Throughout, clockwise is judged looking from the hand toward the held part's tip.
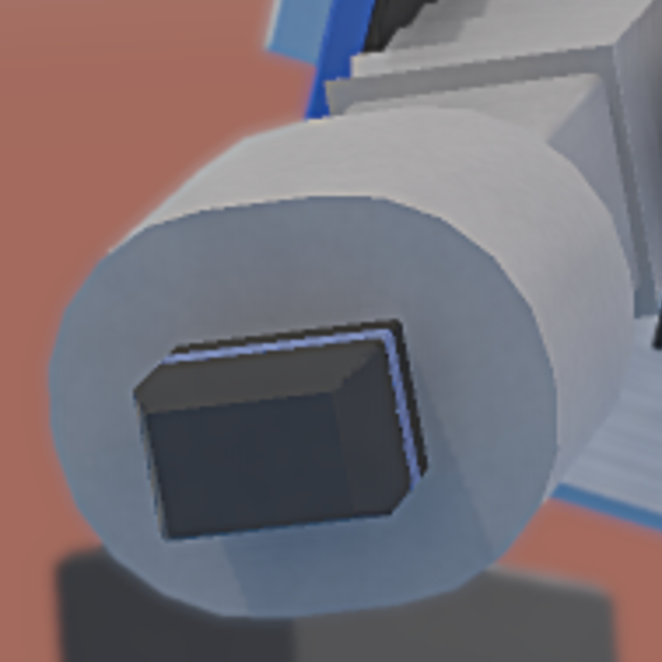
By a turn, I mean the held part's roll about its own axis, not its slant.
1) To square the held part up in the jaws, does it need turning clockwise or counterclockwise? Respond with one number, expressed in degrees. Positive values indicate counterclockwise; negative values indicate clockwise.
24
